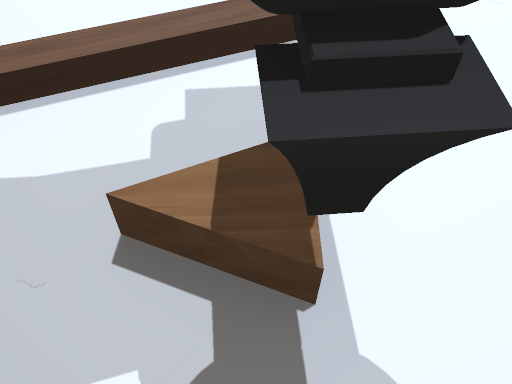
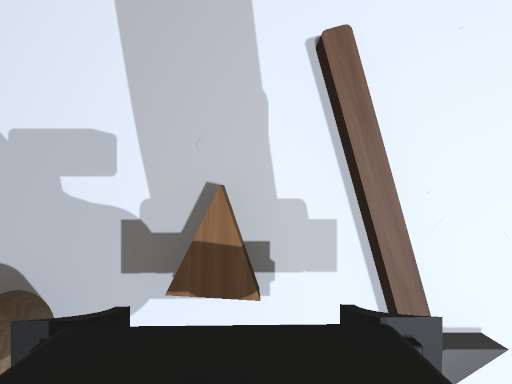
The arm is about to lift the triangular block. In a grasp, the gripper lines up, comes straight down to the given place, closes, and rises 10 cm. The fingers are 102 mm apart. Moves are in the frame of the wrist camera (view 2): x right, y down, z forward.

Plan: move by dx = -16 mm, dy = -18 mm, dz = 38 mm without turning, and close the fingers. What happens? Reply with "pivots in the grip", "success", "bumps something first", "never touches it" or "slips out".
never touches it

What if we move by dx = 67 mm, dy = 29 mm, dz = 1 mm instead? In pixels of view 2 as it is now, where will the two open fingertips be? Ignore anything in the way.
(268, 378) and (473, 375)

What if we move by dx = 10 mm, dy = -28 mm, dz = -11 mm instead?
(143, 266) and (368, 265)
